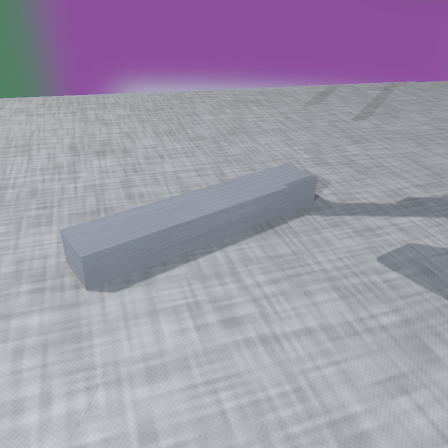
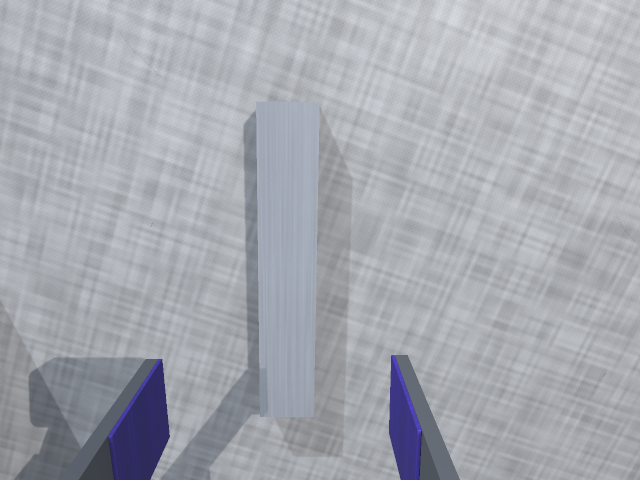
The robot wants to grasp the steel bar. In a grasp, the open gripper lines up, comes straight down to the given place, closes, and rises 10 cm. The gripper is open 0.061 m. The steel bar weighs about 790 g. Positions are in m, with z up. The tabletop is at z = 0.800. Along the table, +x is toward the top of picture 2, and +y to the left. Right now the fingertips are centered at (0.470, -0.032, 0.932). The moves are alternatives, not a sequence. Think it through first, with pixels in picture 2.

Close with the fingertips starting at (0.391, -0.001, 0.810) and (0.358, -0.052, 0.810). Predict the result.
Open fingertips: (242, 399) and (332, 448)
Their height above the table: 0.010 m
Way in: clear.
The fingers overlap it by 0.011 m from their tips.
They meet a corner or a slope.
That's too steep for friction to hold.
Answer: It slips out as the fingers close.

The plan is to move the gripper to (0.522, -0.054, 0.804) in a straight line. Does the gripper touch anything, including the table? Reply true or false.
Path of the gripper's tip: (278, 396) to (336, 165)
Height above the table: 0.132 m to 0.004 m
After 0.123 m, a finger hits the steel bar at (268, 206).
Answer: true

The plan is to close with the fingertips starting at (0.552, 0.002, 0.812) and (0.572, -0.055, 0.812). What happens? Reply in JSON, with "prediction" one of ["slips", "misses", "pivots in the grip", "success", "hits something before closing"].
Open fingertips: (221, 103) and (341, 59)
Their height above the table: 0.012 m
Way in: clear.
The fingers overlap it by 0.008 m from their tips.
They meet a corner or a slope.
That's too steep for friction to hold.
Answer: {"prediction": "slips"}

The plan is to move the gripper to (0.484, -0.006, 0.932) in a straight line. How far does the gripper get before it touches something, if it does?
Path of the gripper's tip: (278, 396) to (181, 349)
Height above the table: 0.132 m to 0.132 m
Nothing is in the way.
Answer: All the way

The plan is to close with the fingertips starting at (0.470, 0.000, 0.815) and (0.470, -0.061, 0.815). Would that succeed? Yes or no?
Open fingertips: (232, 269) and (349, 267)
Their height above the table: 0.015 m
Way in: clear.
The fingers overlap it by 0.006 m from their tips.
Width at the pads: 0.029 m
Once gripped, the pads press on it head-on.
Weight: about 790 g
Center of mass: (288, 266), 0.001 m horizontally from the middle of where it's gripped
The pads can hold that.
Answer: Yes

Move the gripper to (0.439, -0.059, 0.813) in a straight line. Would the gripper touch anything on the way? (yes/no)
Path of the gripper's tip: (278, 396) to (346, 322)
Height above the table: 0.132 m to 0.013 m
After 0.119 m, a finger hits the steel bar at (285, 345).
Answer: yes

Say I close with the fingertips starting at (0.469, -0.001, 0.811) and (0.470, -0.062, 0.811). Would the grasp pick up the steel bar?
Open fingertips: (236, 267) and (352, 266)
Their height above the table: 0.011 m
Way in: clear.
The fingers overlap it by 0.009 m from their tips.
Width at the pads: 0.029 m
Once gripped, the pads press on it head-on.
Weight: about 790 g
Center of mass: (288, 266), 0.001 m horizontally from the middle of where it's gripped
The pads can hold that.
Answer: Yes

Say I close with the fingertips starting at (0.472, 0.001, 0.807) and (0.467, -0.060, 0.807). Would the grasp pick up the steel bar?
Open fingertips: (233, 261) and (347, 268)
Their height above the table: 0.007 m
Way in: clear.
The fingers overlap it by 0.014 m from their tips.
Width at the pads: 0.030 m
Once gripped, the pads press on it head-on.
Weight: about 790 g
Center of mass: (288, 266), 0.001 m horizontally from the middle of where it's gripped
The pads can hold that.
Answer: Yes
